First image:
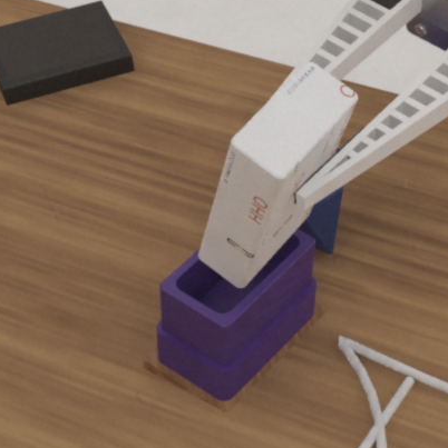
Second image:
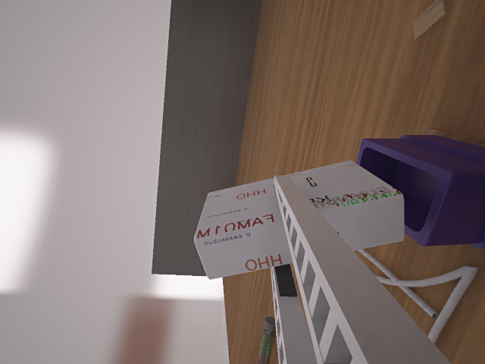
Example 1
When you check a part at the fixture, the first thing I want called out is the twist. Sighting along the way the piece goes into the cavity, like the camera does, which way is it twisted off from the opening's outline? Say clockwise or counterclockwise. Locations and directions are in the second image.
counterclockwise
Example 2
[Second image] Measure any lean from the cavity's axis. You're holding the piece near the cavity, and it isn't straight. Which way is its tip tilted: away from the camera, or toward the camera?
toward
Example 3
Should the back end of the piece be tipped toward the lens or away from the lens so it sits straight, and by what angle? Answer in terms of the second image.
Toward the lens, 12°
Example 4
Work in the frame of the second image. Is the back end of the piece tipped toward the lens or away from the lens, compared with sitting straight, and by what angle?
Away from the lens, 12°
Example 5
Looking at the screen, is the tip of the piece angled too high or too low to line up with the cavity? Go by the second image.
Too high
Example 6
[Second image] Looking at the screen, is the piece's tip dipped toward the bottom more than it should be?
No
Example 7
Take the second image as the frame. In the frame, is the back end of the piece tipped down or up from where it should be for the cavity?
down
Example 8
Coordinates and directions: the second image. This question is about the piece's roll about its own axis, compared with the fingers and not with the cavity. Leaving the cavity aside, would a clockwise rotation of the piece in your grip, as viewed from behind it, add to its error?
No
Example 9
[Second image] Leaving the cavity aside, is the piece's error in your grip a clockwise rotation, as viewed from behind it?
No
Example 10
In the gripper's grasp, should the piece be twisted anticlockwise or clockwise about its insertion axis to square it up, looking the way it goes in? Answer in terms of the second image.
Clockwise
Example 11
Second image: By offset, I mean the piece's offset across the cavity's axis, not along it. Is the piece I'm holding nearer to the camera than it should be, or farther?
It's nearer than it should be.
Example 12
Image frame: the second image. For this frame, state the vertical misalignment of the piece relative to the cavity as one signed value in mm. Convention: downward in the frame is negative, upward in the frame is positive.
-4.8 mm
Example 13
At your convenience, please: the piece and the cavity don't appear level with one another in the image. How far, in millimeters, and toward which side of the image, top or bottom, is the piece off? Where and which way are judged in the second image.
Toward the bottom, 4.8 mm
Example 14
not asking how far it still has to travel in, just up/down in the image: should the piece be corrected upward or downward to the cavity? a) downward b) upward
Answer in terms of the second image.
b
